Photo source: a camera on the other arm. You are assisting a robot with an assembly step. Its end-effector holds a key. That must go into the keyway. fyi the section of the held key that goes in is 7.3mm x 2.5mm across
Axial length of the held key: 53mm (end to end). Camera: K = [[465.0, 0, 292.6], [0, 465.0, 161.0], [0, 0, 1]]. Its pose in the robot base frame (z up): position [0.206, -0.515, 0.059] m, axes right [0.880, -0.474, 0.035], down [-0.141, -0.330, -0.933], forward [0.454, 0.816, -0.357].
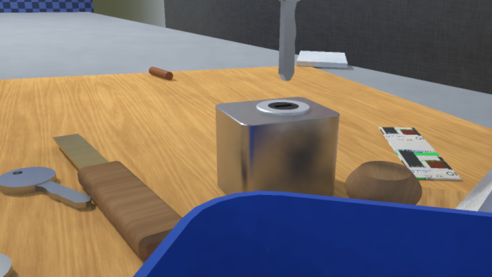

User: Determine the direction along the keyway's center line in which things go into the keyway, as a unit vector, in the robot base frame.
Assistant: [0.00, 0.00, -1.00]
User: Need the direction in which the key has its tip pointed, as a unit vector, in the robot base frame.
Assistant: [-0.01, 0.01, -1.00]
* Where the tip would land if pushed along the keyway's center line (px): (285,107)
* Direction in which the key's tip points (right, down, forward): [-0.04, 0.93, 0.36]
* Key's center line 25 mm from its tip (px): (288,16)
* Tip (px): (286,80)
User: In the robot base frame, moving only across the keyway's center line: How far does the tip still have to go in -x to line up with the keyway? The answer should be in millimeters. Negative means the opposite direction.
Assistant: -0.6
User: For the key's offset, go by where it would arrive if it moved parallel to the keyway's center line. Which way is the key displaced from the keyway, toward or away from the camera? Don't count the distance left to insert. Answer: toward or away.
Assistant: toward
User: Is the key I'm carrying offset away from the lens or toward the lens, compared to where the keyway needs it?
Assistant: It's offset toward the lens.
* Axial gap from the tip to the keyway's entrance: 11.5 mm
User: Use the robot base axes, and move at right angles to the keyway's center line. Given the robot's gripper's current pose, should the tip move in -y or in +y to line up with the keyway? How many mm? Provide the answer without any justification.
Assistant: +y, 3.0 mm
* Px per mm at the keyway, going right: 2.3
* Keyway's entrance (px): (283,105)
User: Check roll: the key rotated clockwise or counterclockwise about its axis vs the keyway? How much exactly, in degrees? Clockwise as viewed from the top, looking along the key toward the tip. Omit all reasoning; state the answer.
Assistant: Counterclockwise, 21.4 degrees
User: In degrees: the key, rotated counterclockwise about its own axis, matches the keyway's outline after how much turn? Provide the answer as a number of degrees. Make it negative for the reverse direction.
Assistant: -21.4
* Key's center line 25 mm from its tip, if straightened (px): (288,16)
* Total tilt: 0.7 degrees
